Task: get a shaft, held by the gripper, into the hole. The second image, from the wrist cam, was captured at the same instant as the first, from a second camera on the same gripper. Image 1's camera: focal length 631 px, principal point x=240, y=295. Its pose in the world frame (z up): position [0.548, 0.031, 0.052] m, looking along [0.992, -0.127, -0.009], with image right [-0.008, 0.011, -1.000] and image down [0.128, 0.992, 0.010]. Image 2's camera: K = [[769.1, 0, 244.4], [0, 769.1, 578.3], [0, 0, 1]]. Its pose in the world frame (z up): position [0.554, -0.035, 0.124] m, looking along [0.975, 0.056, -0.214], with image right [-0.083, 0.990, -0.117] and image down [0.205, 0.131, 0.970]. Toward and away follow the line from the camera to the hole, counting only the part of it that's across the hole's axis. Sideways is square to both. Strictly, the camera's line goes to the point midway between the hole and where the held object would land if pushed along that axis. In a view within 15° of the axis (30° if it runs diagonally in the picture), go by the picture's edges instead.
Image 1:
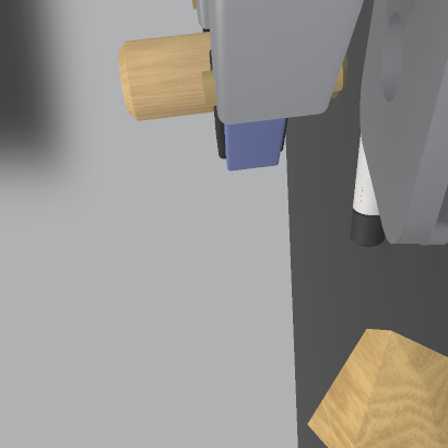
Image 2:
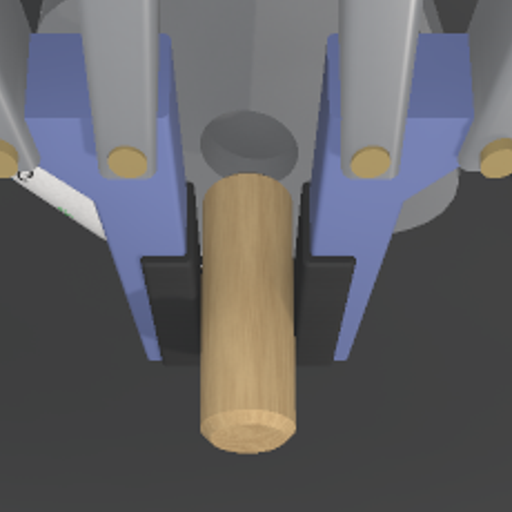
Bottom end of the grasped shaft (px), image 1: x=340, y=57
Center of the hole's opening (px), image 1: x=391, y=57
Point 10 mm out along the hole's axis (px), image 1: x=345, y=58
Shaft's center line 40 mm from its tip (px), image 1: x=152, y=79
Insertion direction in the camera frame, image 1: [1.00, -0.01, 0.01]
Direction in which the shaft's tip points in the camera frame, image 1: [0.99, -0.13, 0.03]
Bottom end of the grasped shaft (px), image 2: x=247, y=197
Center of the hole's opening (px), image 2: x=249, y=150
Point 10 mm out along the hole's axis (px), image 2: x=242, y=197
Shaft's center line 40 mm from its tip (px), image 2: x=247, y=405
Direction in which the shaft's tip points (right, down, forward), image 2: [0.00, -0.98, 0.21]
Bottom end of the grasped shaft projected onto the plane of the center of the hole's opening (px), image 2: x=254, y=143
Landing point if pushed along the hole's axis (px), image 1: x=394, y=57

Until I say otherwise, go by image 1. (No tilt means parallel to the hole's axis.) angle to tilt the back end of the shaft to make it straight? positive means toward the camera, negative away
-3°

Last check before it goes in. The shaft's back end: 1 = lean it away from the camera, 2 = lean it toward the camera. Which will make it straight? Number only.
1

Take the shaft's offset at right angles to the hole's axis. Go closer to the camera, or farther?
Farther.

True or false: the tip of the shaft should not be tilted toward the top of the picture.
True

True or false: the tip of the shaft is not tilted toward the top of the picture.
False
